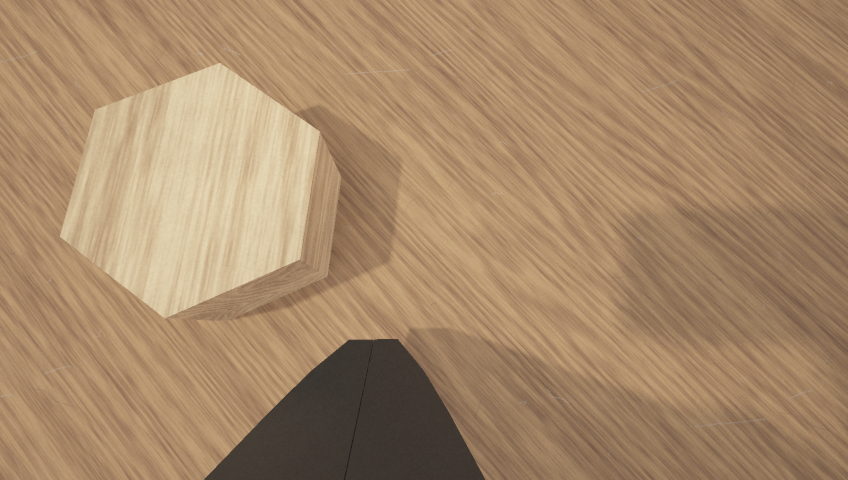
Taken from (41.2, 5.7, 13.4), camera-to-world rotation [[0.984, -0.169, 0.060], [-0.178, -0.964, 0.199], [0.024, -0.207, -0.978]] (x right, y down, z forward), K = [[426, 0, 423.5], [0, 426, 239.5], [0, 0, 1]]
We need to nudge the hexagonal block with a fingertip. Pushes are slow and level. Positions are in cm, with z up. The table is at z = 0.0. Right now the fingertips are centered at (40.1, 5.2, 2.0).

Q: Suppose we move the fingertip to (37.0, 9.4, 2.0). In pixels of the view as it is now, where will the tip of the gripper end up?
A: (240, 221)

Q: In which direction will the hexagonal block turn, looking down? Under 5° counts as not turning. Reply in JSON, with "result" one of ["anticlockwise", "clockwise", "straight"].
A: {"result": "straight"}
